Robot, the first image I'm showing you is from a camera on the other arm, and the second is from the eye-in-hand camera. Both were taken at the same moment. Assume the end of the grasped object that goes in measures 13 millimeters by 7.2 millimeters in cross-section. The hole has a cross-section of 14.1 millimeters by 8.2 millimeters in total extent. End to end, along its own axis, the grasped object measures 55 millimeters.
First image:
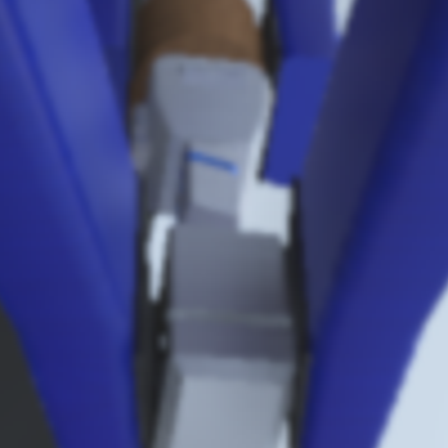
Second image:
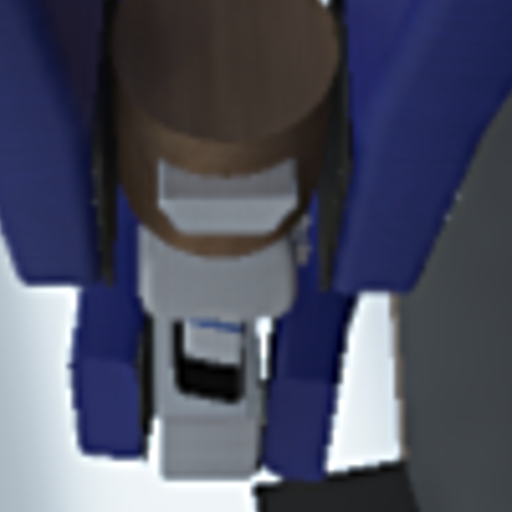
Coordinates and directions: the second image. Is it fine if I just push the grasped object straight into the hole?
Yes. It's lined up and straight, so slide it straight in.
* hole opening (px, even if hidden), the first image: (213,288)
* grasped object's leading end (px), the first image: (208,244)
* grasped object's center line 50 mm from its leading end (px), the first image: (196,51)
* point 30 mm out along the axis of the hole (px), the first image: (204,151)
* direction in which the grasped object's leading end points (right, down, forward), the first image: [0.03, 0.78, -0.63]
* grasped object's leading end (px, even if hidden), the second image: (212,320)
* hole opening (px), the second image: (208,351)
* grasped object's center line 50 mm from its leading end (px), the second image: (222,74)
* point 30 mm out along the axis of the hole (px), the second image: (213,233)
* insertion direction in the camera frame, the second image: [-0.03, 0.47, 0.88]
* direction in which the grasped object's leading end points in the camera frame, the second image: [-0.03, 0.48, 0.88]
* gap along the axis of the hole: 8.6 mm
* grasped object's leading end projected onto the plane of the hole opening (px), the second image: (210,350)
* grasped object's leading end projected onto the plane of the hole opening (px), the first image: (211,287)
